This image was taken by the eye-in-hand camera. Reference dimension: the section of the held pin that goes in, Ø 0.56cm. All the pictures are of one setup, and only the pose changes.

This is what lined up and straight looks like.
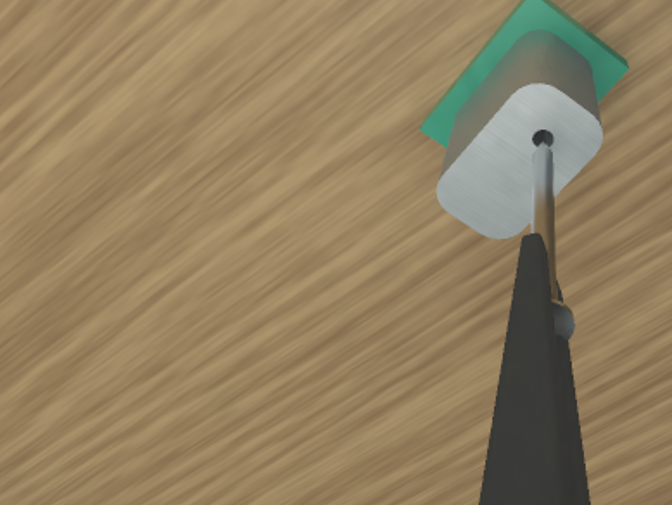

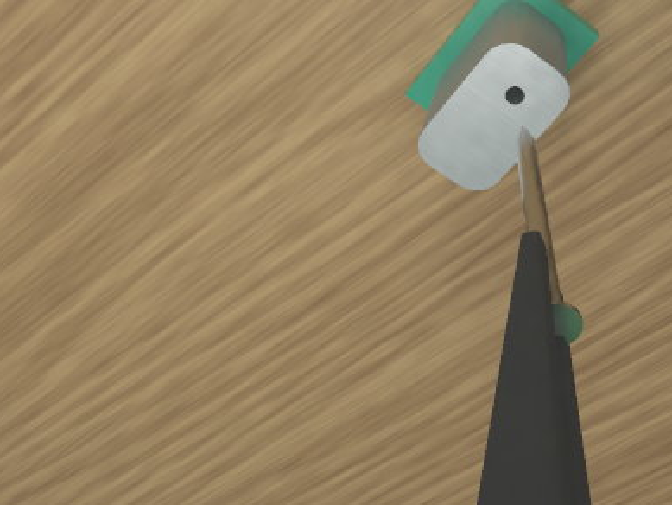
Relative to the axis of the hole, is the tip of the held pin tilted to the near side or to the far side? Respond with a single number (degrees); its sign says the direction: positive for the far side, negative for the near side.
-4

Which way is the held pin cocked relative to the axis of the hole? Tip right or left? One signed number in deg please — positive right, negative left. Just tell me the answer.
-6

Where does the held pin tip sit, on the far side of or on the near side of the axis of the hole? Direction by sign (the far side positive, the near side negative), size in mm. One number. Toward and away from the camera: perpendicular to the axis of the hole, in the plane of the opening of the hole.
-1.3

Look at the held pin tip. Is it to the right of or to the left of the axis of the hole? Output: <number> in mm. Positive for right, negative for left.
+3.2
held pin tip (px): (523, 127)
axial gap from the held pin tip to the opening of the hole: 24.5 mm
